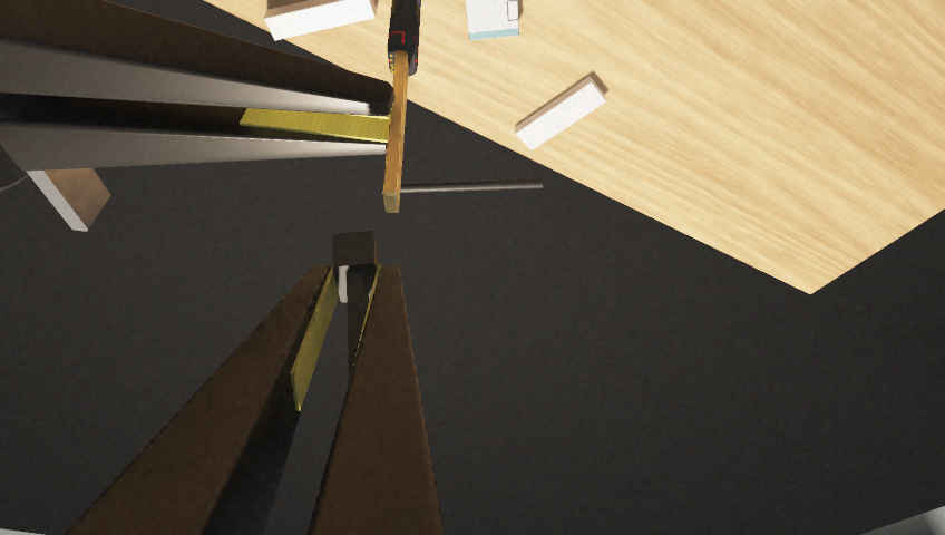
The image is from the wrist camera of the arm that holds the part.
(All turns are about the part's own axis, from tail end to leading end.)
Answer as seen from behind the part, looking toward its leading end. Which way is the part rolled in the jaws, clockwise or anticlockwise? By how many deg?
0°

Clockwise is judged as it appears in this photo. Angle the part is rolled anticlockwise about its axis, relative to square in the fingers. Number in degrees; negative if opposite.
0

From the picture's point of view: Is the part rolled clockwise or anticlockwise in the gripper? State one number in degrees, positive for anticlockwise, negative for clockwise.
0
